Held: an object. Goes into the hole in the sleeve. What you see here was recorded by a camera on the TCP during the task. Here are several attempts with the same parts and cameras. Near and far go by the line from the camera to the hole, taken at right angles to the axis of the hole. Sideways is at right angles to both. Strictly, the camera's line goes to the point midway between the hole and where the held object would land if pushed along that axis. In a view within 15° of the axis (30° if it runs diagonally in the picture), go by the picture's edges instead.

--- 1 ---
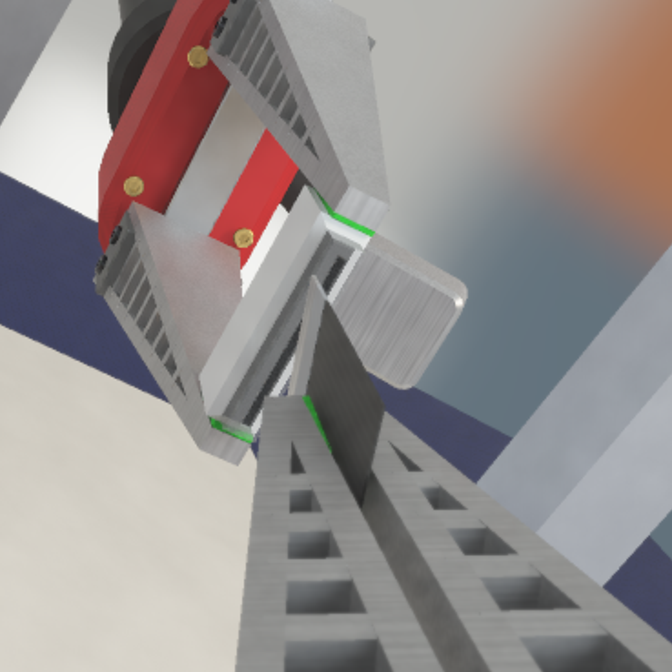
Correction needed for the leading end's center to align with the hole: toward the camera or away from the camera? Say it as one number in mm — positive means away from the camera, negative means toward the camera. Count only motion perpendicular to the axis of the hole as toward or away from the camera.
+4.7

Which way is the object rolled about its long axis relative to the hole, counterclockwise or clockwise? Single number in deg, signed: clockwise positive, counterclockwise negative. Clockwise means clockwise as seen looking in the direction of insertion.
-18

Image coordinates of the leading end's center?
(292,378)

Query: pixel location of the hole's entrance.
(292,345)

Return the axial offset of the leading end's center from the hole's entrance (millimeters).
21.1 mm

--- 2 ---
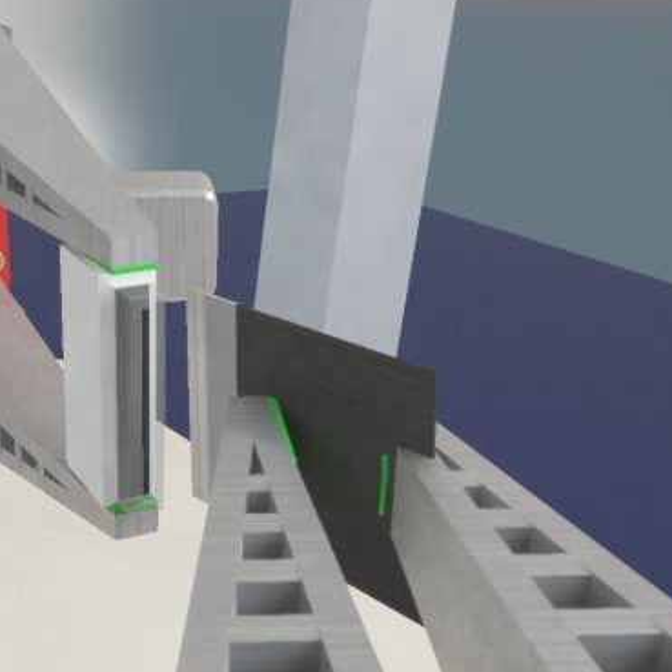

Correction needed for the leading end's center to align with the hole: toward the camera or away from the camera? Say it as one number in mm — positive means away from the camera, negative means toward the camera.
+5.1

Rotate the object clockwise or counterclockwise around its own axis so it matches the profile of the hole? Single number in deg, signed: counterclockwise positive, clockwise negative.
0

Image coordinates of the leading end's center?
(190,394)

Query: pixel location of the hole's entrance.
(147,408)

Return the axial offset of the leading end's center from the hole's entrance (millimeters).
12.9 mm

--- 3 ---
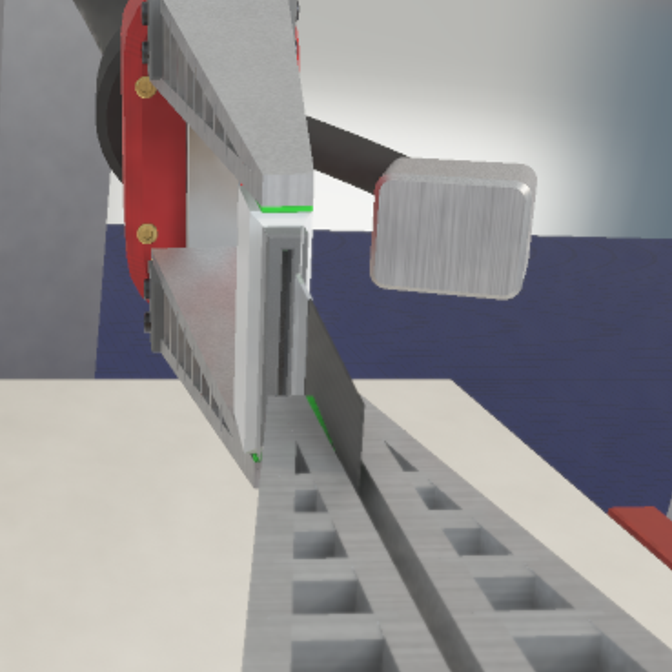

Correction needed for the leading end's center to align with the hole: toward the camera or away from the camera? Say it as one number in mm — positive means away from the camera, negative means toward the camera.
0.0

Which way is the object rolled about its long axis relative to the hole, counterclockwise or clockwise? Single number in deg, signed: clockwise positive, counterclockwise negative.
0

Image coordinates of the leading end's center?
(293,378)

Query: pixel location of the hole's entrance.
(283,353)

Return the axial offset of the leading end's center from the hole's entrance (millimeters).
9.3 mm

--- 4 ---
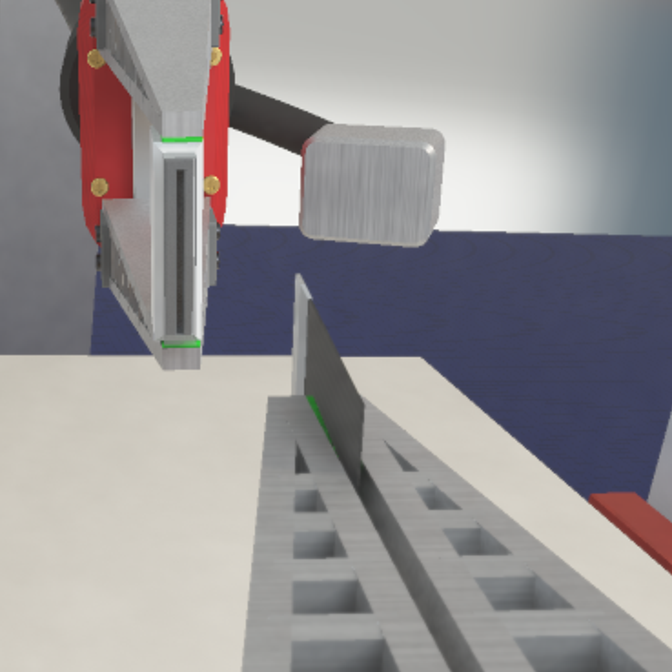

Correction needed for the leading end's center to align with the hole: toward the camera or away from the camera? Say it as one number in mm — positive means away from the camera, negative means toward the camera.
-3.7

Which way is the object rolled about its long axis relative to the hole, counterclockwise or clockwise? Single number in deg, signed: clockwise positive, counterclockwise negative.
0

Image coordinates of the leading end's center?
(293,378)

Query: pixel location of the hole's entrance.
(180,254)

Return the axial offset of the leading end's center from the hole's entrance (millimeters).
56.4 mm

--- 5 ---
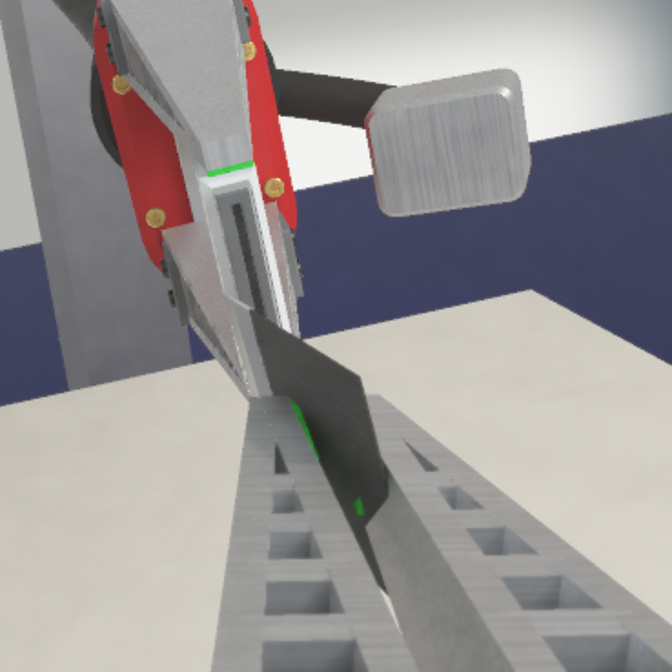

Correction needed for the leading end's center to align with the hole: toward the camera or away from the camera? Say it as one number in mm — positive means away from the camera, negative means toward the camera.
-2.5

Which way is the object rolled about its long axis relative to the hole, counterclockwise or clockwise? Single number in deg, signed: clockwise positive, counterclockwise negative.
-2

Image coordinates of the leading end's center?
(253,393)

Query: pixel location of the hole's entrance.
(257,298)

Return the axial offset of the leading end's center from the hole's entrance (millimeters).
27.6 mm

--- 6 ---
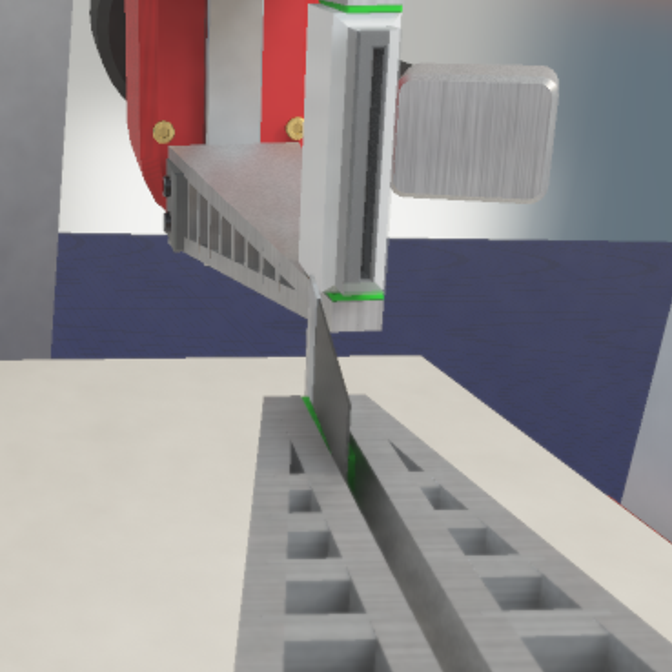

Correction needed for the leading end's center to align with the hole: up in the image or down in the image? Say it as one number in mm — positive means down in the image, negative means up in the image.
-26.4

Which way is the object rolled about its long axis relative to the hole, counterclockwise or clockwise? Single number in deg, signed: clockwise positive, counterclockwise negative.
0

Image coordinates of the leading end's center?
(307,378)

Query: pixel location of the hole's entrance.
(372,168)

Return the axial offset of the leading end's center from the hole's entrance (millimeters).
4.1 mm

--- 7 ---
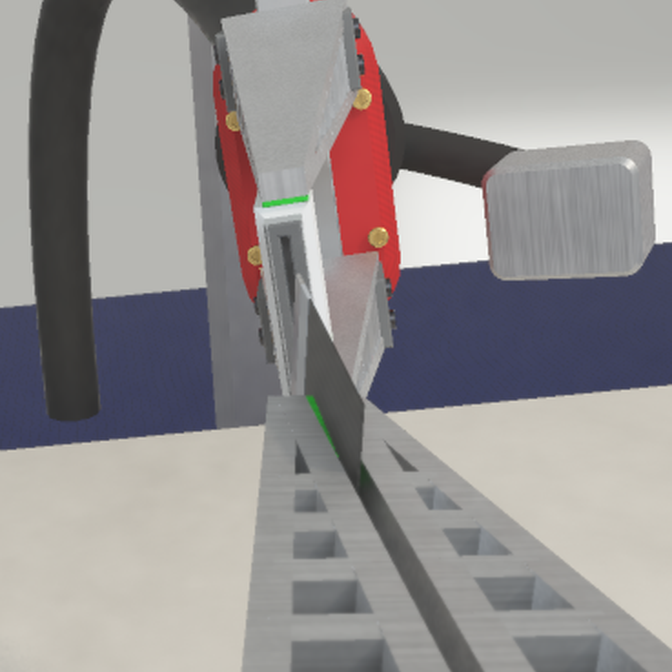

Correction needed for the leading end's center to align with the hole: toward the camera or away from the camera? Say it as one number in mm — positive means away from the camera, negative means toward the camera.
+2.0

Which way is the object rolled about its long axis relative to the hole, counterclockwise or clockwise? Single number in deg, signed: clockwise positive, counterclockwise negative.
+10

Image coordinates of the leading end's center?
(293,378)

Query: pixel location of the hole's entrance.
(298,330)

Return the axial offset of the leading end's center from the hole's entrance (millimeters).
27.6 mm

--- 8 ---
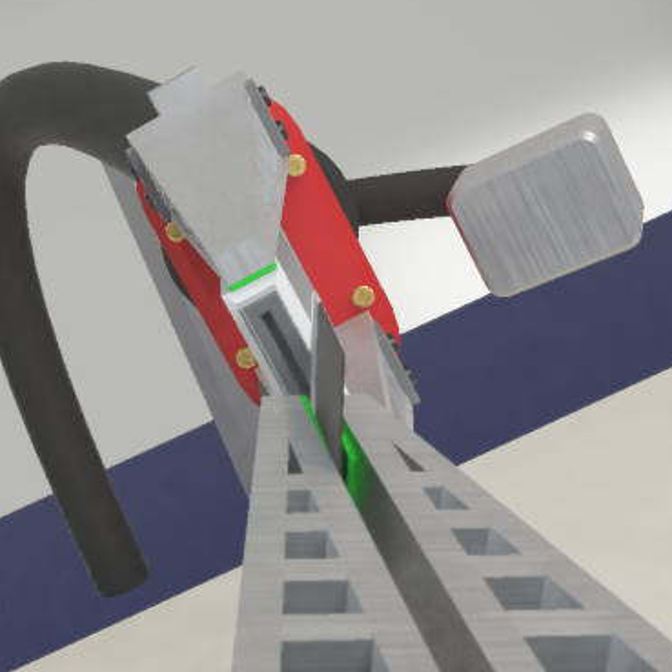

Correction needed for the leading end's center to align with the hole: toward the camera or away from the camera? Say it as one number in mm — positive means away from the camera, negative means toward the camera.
+2.0

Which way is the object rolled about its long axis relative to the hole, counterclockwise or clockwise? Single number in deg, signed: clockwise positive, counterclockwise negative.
+29

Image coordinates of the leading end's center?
(311,398)

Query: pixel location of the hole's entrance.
(317,410)

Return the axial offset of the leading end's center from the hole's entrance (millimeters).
0.5 mm
